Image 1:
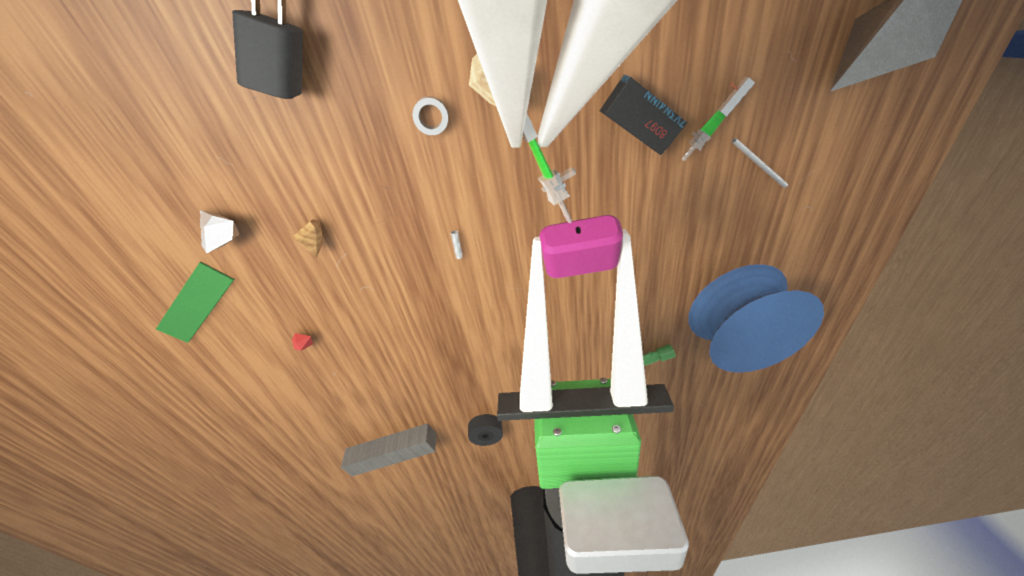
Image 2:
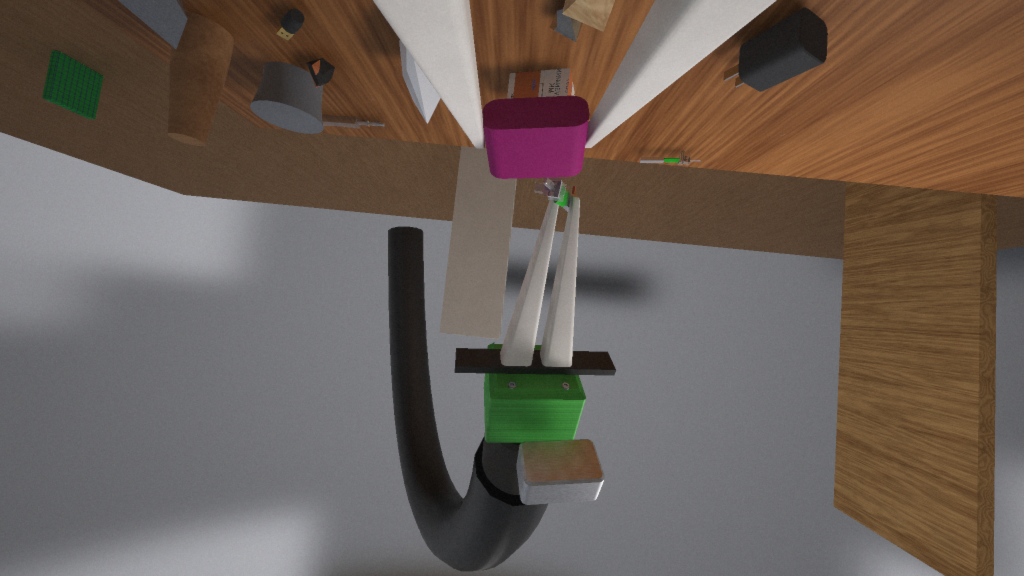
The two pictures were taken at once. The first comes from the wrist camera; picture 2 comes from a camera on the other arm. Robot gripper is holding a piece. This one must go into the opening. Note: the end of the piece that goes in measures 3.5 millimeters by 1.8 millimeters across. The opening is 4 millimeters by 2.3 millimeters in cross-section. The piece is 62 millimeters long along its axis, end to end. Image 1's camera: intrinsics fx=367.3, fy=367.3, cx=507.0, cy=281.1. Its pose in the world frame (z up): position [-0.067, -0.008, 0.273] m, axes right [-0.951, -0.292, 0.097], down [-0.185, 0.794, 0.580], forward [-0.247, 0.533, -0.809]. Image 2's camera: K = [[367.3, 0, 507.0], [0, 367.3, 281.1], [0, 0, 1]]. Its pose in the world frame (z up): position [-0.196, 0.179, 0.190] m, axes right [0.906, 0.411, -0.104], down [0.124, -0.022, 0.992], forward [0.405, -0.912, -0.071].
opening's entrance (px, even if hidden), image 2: (537, 165)

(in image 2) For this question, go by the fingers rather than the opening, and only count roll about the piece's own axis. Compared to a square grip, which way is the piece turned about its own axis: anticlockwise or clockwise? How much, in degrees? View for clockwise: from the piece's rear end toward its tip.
Can't tell exactly from this view: probably between 14.0° clockwise and 22.0° anticlockwise. I'd look again from closer, or from another side.
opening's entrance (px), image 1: (578, 230)
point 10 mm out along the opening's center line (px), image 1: (577, 216)

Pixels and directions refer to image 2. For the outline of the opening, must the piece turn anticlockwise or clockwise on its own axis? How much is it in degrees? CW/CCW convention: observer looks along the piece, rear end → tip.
Hard to tell from this view: probably between 28.0° clockwise and 8.0° anticlockwise. A closer look or another angle would help.
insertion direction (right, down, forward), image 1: [0.19, 0.46, 0.87]
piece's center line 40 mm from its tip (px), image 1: (528, 132)
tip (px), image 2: (545, 179)
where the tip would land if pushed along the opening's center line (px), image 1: (570, 232)

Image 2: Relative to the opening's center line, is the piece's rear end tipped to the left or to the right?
right

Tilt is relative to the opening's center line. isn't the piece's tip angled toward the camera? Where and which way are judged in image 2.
yes

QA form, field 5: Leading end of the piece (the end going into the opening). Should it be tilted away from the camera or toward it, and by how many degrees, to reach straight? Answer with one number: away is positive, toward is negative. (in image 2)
29.5°
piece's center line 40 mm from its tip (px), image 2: (565, 199)
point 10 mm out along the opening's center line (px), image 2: (537, 183)
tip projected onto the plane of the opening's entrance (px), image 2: (545, 166)
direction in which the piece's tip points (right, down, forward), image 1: [0.47, 0.75, 0.46]
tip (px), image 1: (570, 221)

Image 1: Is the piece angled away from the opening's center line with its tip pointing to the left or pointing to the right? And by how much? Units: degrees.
right, 19.5°

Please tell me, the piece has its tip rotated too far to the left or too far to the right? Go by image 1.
Too far to the right.
